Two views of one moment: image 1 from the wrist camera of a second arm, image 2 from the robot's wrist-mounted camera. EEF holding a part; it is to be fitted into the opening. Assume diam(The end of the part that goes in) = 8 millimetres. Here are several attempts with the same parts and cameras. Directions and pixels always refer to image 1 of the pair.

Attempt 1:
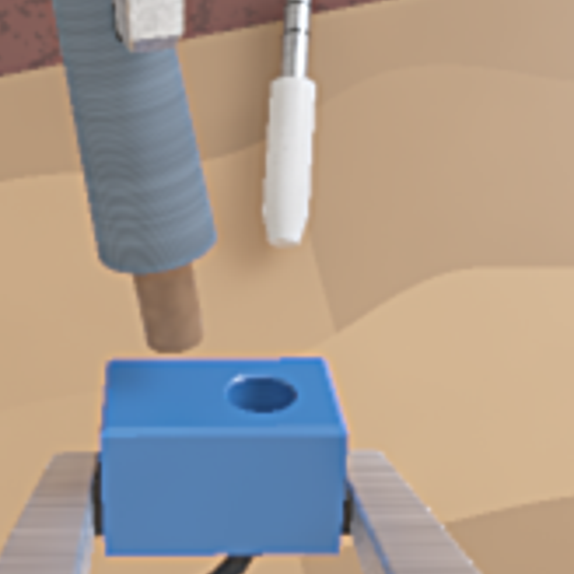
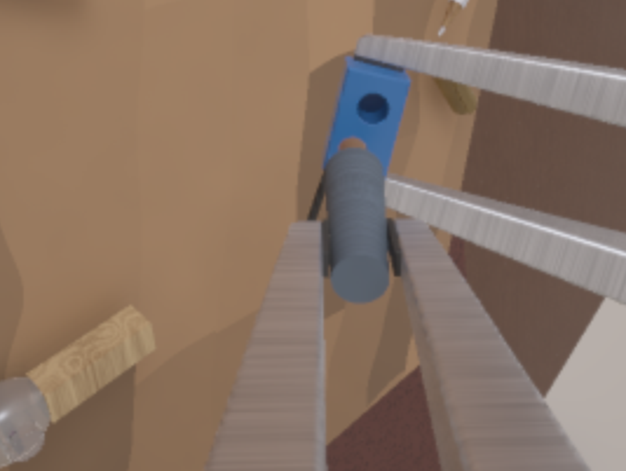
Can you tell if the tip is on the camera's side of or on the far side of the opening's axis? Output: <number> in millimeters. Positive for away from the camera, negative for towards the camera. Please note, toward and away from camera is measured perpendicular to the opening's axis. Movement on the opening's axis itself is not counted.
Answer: 3

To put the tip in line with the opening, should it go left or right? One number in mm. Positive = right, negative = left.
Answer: 11

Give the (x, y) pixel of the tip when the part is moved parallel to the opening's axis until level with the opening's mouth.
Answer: (176, 380)

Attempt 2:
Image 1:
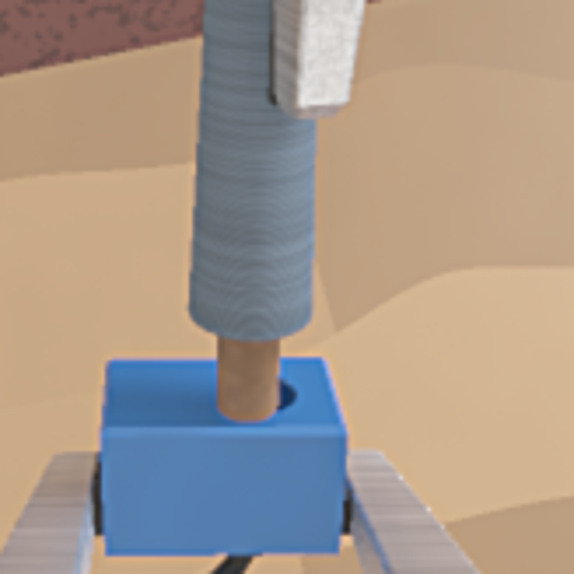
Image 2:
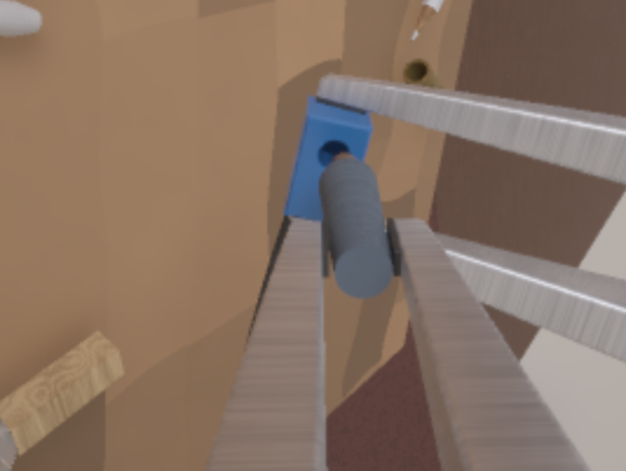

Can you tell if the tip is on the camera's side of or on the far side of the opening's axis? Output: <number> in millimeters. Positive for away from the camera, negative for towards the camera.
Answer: -4

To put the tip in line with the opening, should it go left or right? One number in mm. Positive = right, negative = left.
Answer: 2

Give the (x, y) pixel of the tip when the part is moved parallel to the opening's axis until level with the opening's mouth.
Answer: (246, 407)
